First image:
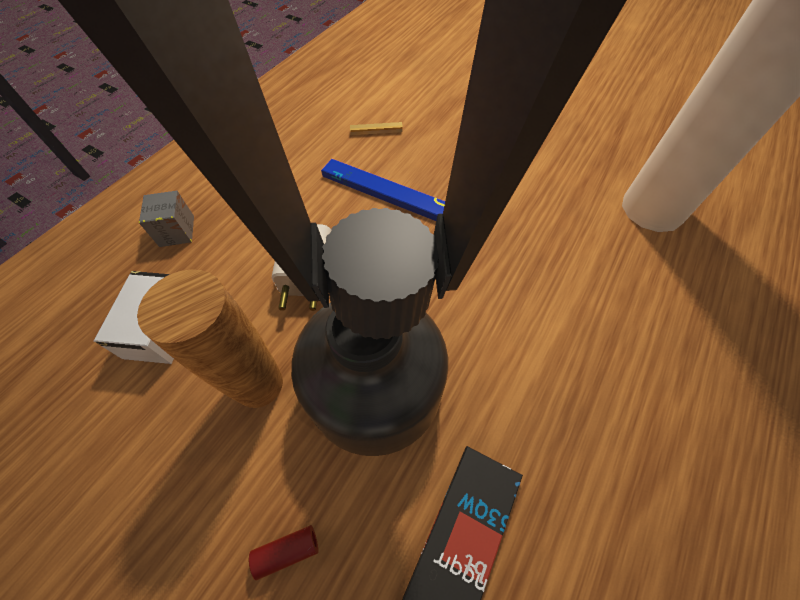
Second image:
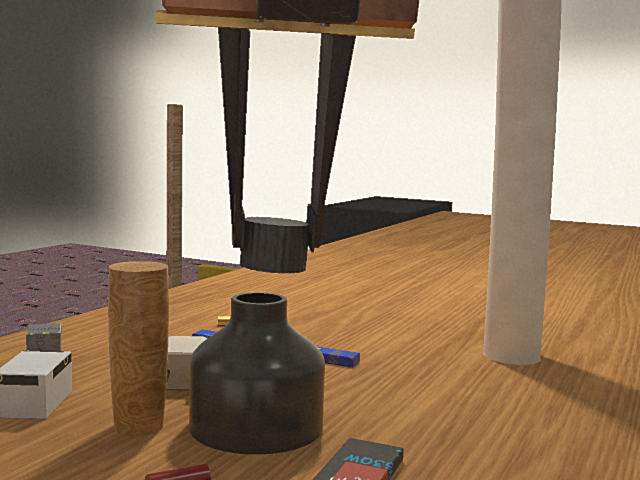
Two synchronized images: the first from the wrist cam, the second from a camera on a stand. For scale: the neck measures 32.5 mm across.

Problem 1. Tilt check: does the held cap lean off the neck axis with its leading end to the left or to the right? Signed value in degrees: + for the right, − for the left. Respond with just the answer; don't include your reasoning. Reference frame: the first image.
-4
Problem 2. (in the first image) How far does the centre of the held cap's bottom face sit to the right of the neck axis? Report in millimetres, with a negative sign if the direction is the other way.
8.3
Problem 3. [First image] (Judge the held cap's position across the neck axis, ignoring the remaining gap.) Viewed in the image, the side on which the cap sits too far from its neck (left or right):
Right
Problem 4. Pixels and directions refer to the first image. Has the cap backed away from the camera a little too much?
Yes
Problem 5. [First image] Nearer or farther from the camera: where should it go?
nearer
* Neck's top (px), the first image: (363, 326)
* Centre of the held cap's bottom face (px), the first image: (380, 293)
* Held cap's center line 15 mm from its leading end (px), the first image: (380, 271)
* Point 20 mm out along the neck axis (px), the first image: (359, 302)
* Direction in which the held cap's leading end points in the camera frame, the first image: [-0.06, 0.51, 0.86]
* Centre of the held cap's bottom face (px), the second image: (272, 266)
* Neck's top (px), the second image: (259, 298)
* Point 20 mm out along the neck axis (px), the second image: (260, 263)
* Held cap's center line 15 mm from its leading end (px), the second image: (275, 241)
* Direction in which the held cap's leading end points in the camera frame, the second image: [-0.09, 0.99, 0.13]
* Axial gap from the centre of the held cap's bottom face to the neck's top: 17.4 mm
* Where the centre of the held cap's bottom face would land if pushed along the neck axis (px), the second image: (272, 296)
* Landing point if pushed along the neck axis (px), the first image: (382, 315)
